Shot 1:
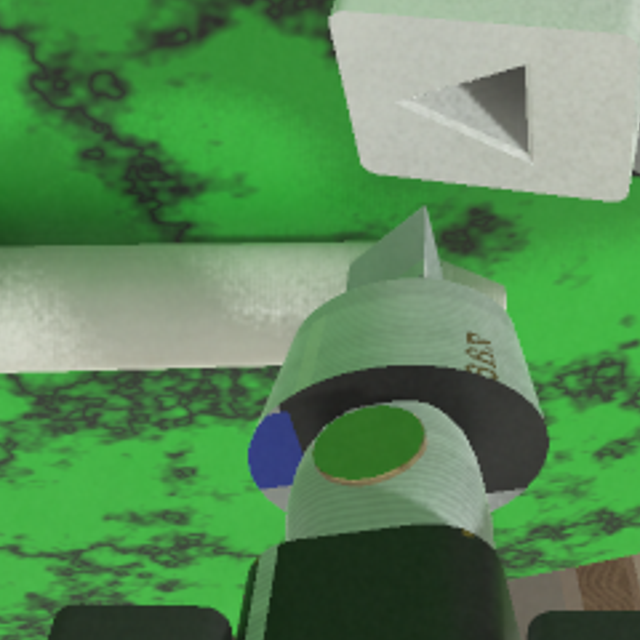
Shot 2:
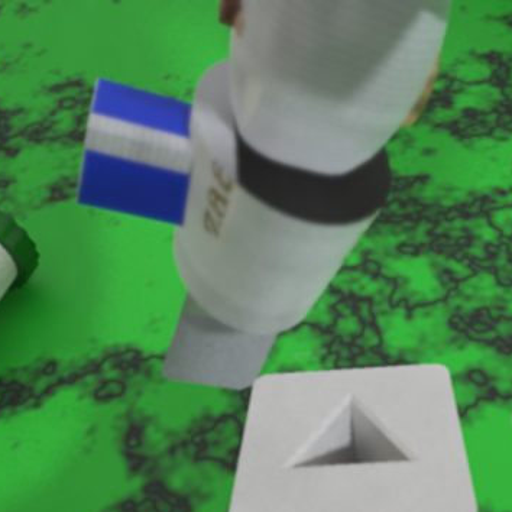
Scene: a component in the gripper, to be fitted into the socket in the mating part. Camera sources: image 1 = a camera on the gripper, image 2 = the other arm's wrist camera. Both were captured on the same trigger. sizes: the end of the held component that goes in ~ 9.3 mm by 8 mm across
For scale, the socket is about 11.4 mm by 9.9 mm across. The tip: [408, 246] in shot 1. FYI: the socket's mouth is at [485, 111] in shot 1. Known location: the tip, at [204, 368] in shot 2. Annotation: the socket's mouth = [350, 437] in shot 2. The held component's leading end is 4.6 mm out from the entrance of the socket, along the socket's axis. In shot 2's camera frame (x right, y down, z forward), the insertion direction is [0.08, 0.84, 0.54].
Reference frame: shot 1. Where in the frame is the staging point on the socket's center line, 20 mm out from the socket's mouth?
[432, 326]
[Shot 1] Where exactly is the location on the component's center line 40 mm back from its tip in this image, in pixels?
[388, 565]
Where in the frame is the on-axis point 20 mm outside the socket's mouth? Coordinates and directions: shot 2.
[332, 250]
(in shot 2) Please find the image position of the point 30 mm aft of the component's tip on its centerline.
[300, 118]
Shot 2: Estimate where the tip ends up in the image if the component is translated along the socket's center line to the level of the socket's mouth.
[212, 403]
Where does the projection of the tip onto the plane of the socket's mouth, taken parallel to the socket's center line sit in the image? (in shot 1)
[419, 204]
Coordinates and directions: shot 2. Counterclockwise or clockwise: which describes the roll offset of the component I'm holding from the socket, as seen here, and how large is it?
Counterclockwise, 10°.
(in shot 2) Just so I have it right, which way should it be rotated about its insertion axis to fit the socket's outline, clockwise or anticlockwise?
Clockwise
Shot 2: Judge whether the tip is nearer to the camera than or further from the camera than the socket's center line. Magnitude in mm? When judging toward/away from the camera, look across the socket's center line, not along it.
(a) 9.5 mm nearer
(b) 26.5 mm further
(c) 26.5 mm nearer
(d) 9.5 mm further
d
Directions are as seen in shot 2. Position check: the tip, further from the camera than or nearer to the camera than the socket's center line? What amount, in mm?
further, 9.5 mm
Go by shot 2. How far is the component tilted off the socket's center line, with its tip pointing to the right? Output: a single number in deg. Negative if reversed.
-24
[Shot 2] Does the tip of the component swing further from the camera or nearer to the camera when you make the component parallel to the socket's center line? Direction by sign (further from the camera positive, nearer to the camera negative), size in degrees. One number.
-18
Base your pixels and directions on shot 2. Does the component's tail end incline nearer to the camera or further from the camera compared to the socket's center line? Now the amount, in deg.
nearer, 18°
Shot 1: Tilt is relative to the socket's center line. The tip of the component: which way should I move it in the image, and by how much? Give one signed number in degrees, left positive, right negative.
-6°
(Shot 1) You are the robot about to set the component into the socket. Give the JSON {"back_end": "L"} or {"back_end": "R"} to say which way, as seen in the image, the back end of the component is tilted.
{"back_end": "R"}
